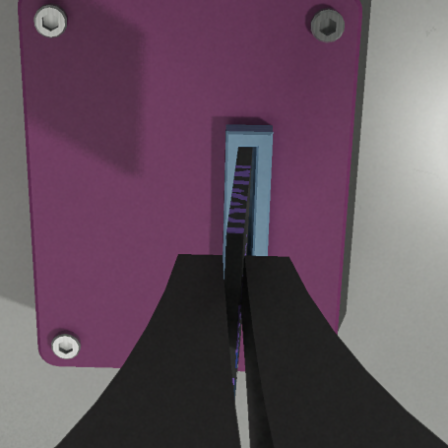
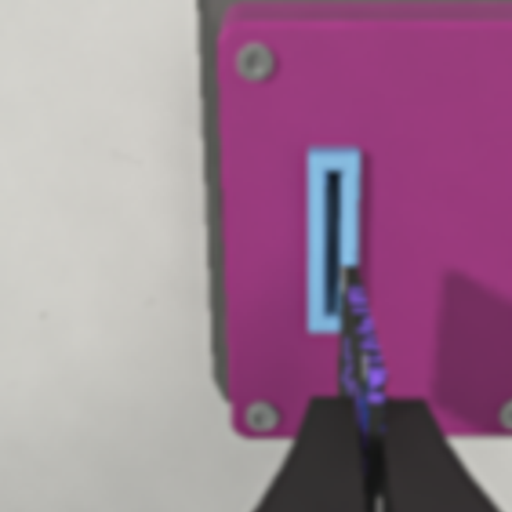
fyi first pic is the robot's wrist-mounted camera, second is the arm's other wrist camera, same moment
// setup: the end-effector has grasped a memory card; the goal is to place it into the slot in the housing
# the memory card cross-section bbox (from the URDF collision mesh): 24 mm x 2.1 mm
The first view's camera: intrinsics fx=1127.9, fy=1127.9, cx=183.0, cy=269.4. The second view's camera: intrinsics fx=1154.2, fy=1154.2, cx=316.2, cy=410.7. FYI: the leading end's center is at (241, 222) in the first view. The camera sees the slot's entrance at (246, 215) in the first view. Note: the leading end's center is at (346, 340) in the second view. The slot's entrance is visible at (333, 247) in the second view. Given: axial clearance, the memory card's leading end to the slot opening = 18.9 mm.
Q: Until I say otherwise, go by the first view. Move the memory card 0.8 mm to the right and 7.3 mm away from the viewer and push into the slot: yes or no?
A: No. Swing the memory card's rear end 3° to the right, pivoting on its leading end. Then make that move, and guide it straight in.
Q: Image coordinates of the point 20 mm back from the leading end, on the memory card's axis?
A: (235, 279)
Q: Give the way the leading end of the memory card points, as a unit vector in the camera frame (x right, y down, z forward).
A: [0.09, -0.42, 0.90]
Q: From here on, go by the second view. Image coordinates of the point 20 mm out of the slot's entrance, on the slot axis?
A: (339, 298)
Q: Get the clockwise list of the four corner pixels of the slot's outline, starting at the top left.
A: (326, 171), (342, 171), (339, 318), (324, 318)
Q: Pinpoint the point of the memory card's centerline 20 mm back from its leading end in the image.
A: (361, 410)
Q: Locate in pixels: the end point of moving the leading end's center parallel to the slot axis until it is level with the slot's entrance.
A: (339, 289)
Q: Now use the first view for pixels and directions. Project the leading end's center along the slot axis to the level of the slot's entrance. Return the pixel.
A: (240, 175)
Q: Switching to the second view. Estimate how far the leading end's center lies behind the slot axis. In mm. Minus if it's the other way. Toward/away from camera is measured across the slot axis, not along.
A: 7.3
